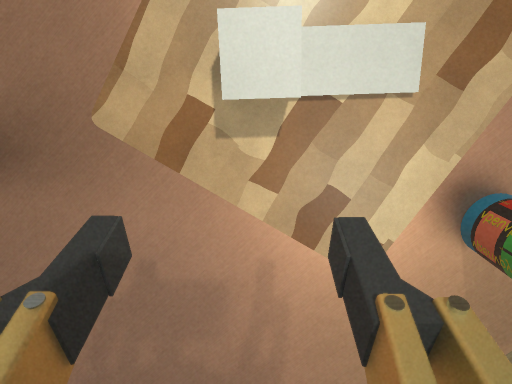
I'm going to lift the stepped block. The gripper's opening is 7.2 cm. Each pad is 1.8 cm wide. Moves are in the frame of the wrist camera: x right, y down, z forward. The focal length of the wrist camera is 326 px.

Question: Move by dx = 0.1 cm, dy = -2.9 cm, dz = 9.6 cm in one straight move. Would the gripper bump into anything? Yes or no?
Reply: No

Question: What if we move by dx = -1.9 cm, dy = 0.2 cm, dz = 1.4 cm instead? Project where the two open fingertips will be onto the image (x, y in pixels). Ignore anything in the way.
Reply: (94, 236) and (275, 237)

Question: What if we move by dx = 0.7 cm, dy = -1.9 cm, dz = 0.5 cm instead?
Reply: (152, 182) and (346, 183)

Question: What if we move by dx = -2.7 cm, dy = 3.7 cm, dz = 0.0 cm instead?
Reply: (50, 340) and (253, 342)
